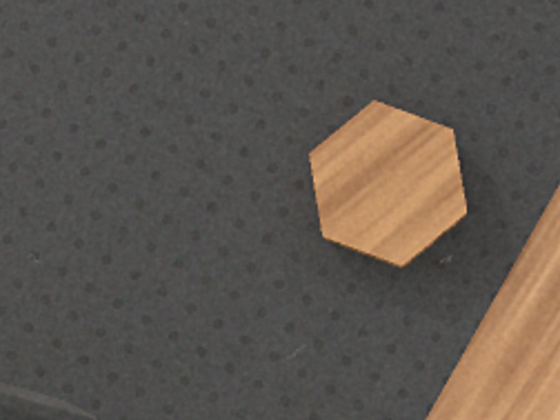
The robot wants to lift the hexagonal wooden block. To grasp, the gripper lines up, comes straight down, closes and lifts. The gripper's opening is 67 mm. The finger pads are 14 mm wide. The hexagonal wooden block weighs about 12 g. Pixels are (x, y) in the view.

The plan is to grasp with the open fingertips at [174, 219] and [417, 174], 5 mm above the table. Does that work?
No
